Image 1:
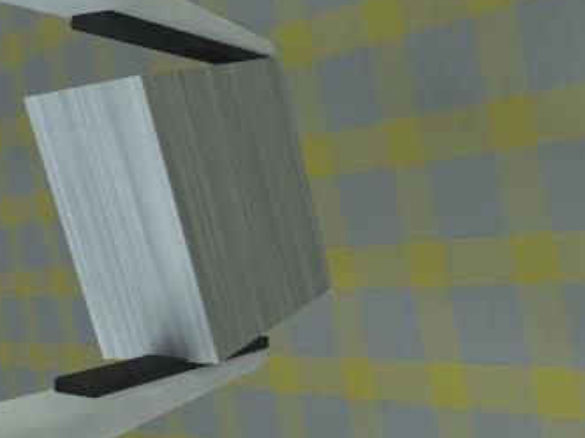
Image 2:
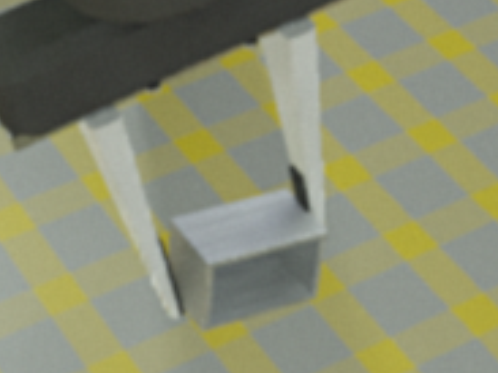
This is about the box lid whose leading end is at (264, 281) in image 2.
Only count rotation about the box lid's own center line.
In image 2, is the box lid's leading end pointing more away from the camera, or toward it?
Toward
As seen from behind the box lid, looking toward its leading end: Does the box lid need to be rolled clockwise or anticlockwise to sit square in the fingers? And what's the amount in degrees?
Clockwise, 17 deg
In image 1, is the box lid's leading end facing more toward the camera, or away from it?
Away
